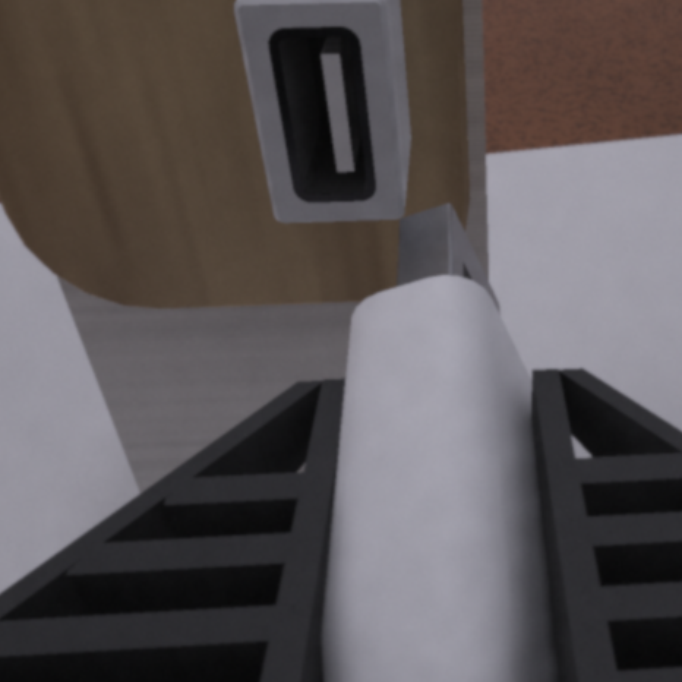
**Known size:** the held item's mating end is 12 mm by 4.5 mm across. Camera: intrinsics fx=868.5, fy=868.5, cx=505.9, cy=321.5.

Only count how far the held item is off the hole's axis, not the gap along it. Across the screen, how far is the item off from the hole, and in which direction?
11 mm to the right

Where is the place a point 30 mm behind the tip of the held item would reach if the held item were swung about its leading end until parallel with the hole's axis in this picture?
(451, 552)

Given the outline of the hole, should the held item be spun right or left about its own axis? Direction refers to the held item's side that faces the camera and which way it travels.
right

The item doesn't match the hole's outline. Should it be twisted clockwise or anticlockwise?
clockwise

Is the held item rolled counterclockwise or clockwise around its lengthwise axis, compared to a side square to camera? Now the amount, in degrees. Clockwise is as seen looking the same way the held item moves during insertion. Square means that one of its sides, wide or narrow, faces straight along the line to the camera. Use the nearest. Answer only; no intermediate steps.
counterclockwise, 20°

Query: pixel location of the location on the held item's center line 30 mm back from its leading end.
(459, 589)

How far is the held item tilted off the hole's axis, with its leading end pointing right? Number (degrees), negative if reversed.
-2

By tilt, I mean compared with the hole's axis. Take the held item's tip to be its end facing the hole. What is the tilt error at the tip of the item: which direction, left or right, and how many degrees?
Left, 2°

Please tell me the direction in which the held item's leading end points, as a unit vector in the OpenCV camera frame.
[-0.06, -0.70, 0.72]

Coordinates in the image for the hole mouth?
(325, 119)

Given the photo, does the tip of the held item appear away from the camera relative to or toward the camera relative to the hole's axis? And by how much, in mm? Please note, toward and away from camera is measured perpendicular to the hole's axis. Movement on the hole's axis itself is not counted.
away, 11 mm

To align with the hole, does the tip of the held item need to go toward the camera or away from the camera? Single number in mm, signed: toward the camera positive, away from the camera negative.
+11

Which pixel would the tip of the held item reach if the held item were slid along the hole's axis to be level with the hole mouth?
(451, 254)

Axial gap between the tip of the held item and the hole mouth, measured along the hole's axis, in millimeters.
1 mm

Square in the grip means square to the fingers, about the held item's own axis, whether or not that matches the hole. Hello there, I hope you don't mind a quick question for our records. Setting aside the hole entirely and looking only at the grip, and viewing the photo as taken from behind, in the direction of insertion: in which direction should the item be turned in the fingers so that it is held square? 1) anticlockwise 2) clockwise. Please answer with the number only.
2

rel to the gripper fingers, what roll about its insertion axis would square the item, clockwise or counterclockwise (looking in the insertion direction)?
clockwise

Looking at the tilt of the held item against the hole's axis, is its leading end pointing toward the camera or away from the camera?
toward

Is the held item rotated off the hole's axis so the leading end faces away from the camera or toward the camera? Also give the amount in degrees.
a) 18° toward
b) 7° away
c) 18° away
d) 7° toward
d

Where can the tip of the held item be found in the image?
(451, 262)

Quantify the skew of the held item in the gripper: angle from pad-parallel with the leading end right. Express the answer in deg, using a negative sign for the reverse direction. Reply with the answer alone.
0

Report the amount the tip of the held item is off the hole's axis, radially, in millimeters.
15 mm
